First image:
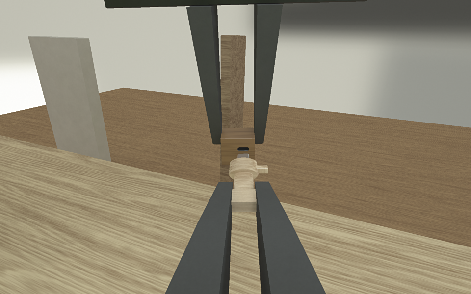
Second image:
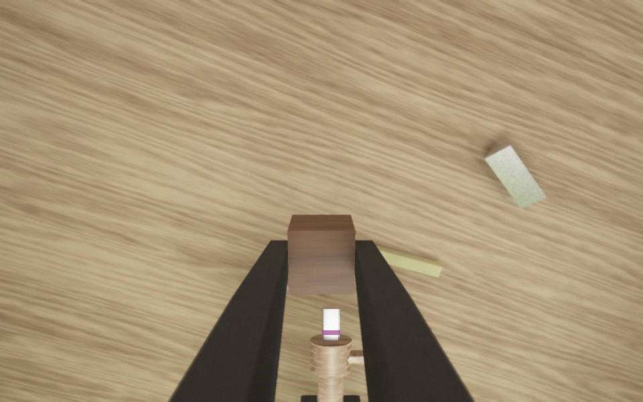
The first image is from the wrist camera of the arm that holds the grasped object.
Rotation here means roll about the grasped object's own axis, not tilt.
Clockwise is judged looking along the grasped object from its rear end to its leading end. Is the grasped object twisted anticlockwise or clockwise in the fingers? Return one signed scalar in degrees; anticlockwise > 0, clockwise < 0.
0
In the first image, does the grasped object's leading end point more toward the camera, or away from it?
away
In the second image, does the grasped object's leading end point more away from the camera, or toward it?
toward
